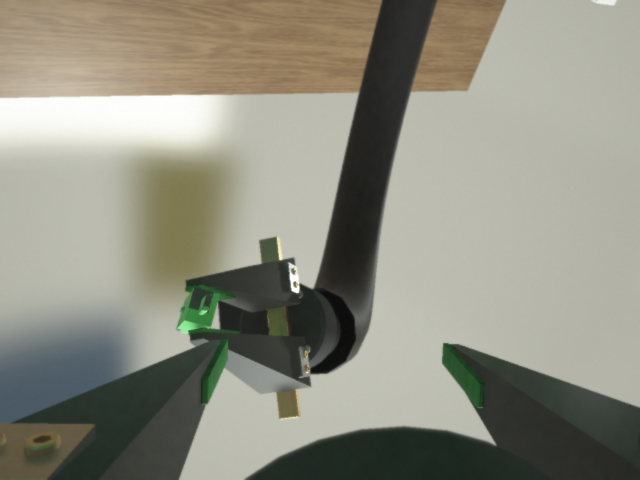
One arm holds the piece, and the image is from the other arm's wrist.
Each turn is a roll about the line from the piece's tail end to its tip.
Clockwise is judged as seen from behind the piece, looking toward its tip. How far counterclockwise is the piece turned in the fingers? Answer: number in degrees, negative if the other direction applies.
20
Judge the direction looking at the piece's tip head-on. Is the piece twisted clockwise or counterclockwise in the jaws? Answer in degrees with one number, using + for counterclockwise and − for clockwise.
-20
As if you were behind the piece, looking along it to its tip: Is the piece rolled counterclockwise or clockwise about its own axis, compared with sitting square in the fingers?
counterclockwise
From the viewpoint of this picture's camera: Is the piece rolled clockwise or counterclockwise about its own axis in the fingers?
clockwise
